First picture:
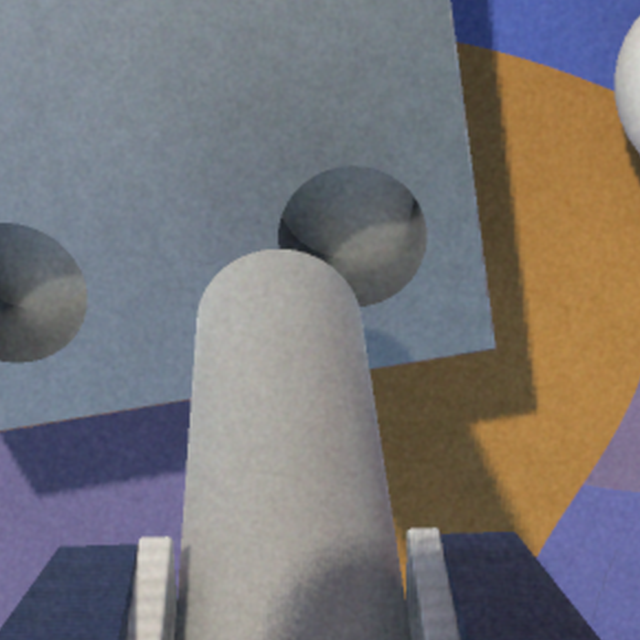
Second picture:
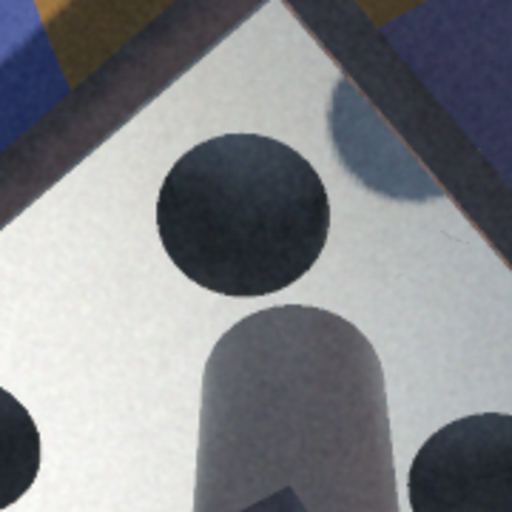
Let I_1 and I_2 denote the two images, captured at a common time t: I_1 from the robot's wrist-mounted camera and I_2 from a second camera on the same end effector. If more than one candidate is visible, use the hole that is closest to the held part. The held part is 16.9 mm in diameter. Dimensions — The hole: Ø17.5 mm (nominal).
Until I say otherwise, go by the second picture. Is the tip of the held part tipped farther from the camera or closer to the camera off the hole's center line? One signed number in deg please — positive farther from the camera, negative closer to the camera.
1
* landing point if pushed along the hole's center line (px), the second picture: [293, 283]
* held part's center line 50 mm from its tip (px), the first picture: [290, 586]
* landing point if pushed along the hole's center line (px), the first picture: [277, 243]
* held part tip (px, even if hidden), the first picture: [279, 318]
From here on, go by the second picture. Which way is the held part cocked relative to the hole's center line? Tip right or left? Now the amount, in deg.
left, 1°
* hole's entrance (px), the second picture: [243, 217]
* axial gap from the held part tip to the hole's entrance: 22 mm
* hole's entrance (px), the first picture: [352, 238]
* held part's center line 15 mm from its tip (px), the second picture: [294, 455]
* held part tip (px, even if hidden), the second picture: [293, 380]
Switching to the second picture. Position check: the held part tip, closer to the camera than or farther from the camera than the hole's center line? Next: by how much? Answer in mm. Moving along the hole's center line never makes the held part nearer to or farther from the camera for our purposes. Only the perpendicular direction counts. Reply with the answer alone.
farther, 7 mm
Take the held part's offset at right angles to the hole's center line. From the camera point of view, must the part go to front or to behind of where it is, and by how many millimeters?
To front, 7 mm
